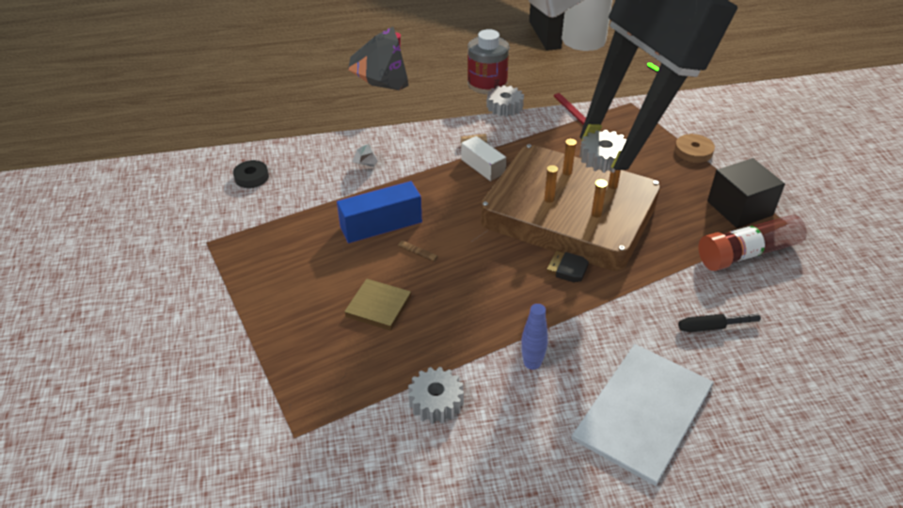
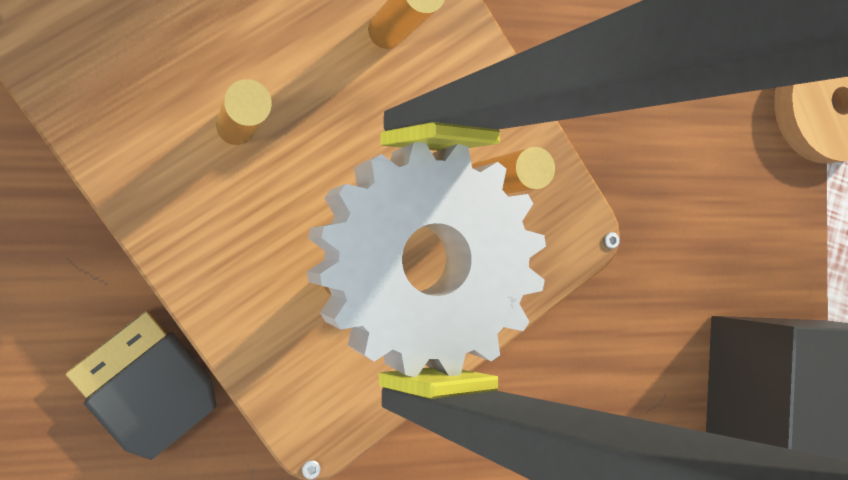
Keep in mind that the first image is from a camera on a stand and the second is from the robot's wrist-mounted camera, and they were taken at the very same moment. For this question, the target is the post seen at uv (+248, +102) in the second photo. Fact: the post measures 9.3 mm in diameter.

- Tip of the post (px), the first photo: (552, 168)
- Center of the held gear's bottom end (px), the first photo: (603, 158)
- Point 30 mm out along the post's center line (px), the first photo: (555, 140)
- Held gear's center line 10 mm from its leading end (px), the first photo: (605, 148)
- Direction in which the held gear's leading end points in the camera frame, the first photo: [0.01, 0.72, 0.69]
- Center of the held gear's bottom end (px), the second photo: (414, 258)
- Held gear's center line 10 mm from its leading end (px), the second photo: (429, 259)
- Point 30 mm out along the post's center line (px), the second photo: (262, 74)
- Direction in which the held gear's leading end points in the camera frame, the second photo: [-0.28, 0.01, 0.96]
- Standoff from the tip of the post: 21 mm
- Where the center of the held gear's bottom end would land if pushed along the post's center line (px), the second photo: (387, 256)
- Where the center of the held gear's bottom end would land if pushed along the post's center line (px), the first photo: (600, 178)

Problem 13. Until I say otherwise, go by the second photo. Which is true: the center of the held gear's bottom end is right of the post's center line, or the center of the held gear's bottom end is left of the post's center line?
Right

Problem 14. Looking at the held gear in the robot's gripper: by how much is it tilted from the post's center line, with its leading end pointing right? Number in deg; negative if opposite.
0

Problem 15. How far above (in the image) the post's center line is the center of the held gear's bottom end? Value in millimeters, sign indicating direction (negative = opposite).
-31

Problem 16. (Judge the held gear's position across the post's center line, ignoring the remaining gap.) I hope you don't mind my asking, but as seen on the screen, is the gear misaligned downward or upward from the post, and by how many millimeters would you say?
Downward, 31 mm
